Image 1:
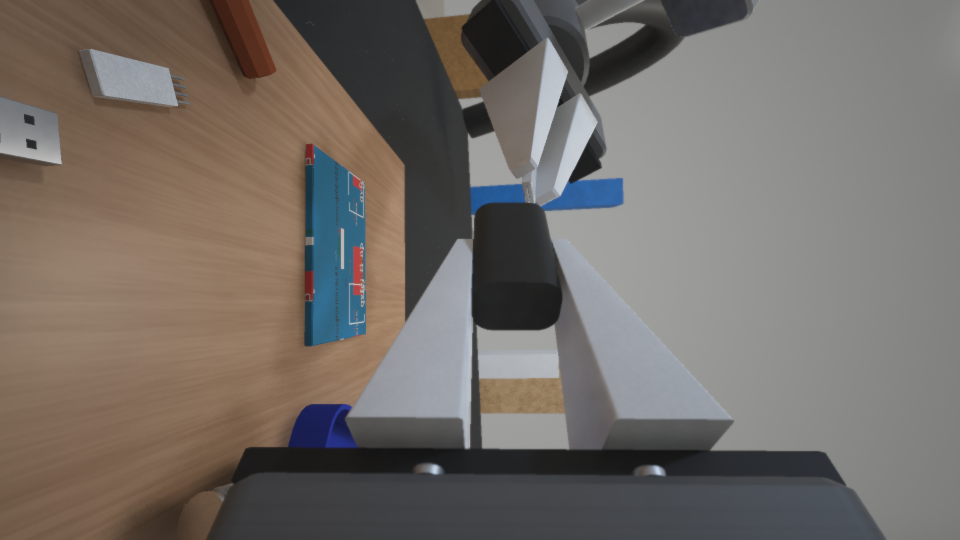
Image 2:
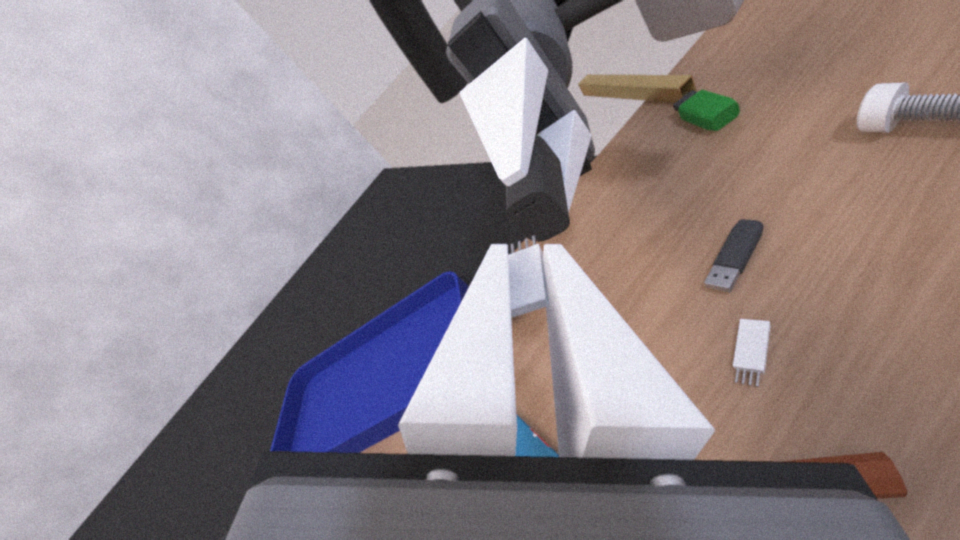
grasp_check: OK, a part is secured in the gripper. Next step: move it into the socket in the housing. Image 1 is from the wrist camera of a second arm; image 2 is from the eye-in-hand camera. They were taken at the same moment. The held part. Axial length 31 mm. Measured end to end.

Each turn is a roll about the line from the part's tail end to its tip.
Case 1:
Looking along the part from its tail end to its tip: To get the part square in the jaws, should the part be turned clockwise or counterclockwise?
Clockwise

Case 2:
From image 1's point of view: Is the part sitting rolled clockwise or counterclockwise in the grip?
Clockwise

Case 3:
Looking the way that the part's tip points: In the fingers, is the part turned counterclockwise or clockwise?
Counterclockwise

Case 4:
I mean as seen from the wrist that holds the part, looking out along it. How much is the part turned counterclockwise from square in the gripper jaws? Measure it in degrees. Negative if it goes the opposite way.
25.4
